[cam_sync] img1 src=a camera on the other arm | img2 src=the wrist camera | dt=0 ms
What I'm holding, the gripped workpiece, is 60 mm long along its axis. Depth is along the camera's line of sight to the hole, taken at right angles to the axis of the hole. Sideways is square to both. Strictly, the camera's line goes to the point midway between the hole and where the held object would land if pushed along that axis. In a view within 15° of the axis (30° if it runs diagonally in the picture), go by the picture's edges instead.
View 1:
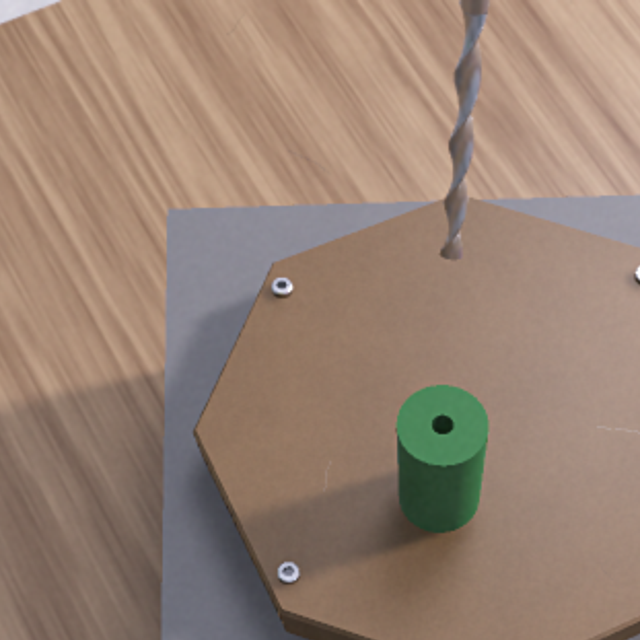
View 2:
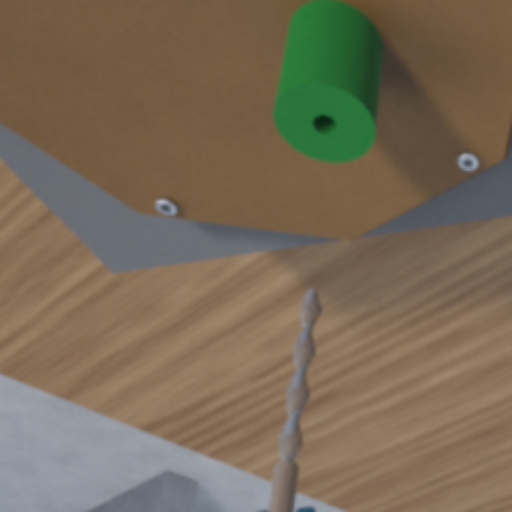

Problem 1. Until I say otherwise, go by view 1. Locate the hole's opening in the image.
(442, 424)
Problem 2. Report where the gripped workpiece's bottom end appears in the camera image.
(450, 255)
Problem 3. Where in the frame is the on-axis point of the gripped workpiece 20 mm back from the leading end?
(463, 121)
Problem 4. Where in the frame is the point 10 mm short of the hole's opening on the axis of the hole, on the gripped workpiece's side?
(444, 389)
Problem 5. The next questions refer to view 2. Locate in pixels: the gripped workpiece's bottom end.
(313, 294)
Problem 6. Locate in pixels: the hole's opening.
(325, 125)
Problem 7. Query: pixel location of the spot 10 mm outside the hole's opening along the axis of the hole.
(320, 162)
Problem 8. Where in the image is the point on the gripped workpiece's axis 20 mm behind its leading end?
(298, 393)
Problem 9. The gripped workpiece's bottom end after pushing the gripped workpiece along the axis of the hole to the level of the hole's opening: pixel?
(335, 124)
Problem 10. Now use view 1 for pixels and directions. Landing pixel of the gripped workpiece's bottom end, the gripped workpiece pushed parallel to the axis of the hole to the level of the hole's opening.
(442, 433)
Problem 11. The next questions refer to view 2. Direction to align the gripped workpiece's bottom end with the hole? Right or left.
left
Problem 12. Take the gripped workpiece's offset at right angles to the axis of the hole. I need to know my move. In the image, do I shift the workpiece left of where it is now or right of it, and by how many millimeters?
Left of it, 2 mm
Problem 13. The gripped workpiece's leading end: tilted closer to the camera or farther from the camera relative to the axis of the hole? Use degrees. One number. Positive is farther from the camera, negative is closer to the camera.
2
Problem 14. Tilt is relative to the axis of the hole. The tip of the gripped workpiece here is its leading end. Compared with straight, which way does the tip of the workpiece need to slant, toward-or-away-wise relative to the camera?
Toward the camera
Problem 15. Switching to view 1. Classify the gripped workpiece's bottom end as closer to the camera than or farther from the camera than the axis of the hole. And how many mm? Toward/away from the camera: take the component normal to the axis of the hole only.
2 mm closer
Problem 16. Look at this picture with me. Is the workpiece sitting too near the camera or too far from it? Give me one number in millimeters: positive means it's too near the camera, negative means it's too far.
+2 mm
